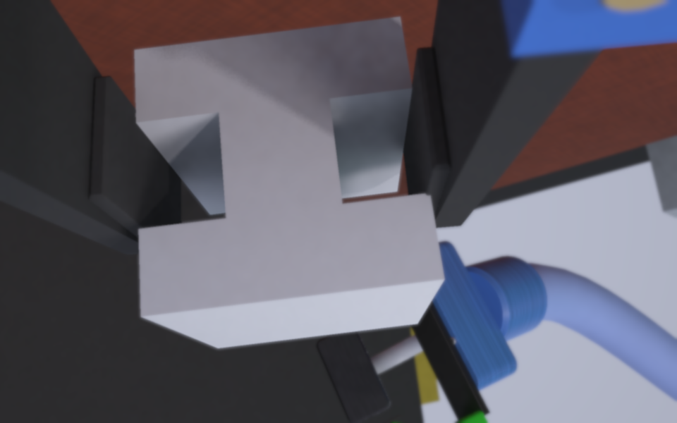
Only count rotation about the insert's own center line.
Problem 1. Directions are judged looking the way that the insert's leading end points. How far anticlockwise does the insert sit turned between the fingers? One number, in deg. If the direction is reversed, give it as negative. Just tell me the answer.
2
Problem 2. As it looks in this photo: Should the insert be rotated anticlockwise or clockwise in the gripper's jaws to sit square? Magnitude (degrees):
clockwise, 2°
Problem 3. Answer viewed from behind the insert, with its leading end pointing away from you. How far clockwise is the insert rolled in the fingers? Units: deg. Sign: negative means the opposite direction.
-2
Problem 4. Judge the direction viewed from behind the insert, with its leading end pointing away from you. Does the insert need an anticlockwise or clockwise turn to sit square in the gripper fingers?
clockwise
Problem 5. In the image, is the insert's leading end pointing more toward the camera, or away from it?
away
